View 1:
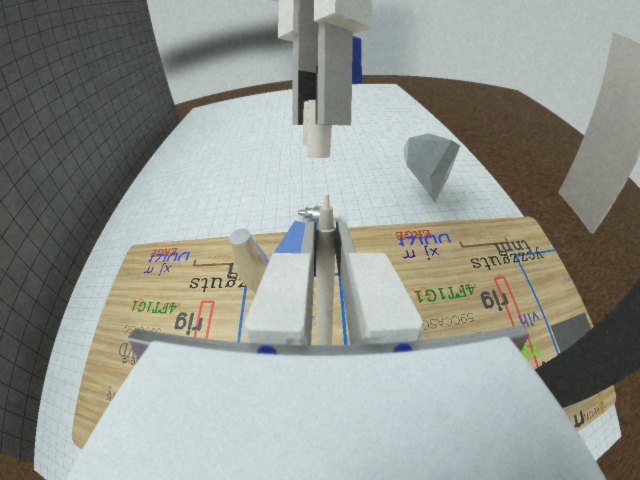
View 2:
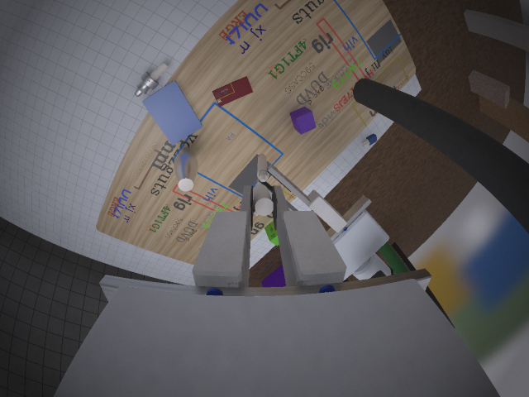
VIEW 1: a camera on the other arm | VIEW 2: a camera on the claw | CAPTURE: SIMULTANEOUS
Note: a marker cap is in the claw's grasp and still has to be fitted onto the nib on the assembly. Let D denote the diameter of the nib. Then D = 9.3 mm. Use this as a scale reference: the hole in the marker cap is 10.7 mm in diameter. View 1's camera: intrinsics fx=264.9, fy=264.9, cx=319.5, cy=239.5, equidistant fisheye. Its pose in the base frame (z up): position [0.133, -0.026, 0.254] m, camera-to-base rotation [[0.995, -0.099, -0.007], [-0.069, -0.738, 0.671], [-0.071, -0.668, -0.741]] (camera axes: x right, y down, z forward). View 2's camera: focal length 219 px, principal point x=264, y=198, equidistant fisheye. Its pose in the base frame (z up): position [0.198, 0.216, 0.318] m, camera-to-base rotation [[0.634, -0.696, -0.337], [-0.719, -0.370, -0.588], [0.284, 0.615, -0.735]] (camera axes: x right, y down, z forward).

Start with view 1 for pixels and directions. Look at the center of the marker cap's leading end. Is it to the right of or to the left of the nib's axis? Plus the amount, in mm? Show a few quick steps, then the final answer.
Leading end at x=318, y=156, nib at x=326, y=194
Gap along the axis ≈ 23.4 mm
Pushed straight on, it lands at x=318, y=194
Its miss has a component of 8.3 px to the left
Scale that way ≈ 1.65 px/mm
Offset = 8.3 / 1.65 = 5.0 mm
So: left, 5.0 mm

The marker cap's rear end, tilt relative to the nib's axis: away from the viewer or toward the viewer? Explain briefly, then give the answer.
If it were straight, the marker cap would be seen about 85° from end-on
It's seen about 80° from end-on
Its rear end leans 85 - 80 = 5° toward the viewer, so its leading end points away from the viewer
So: toward

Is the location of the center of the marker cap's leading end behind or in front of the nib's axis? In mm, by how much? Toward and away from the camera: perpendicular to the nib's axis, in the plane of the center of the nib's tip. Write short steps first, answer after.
View 1: leading end at x=318, y=156, nib at x=326, y=194
View 2: leading end at x=260, y=191, nib at x=263, y=180
Let g be the gap along the axis, d the offset away from view 1's camera, and s the offset to the right in view 1
s ≈ -5.1 mm
In view 1 it looks 22.7 mm out along the axis: 0.97 g + 0.23 d = 22.7
In view 2 it looks 9.7 mm out along the axis: 0.26 g - 0.69 d - 0.68 s = 9.7
Solving: g = 23.4 mm, d = -0.2 mm
So: in front, 0.2 mm
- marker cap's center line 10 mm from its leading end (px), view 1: x=319, y=139
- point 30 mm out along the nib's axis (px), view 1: x=327, y=144
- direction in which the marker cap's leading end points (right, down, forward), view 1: [-0.05, 0.88, 0.47]
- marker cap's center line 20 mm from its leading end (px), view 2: x=262, y=200
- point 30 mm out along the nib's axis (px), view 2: x=263, y=189
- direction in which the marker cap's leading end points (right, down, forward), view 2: [-0.11, -0.36, 0.93]
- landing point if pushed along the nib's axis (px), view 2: x=260, y=184

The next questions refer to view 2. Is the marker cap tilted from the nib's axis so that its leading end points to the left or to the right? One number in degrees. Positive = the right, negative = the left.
-5

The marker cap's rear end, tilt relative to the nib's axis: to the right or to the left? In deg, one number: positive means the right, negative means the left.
5
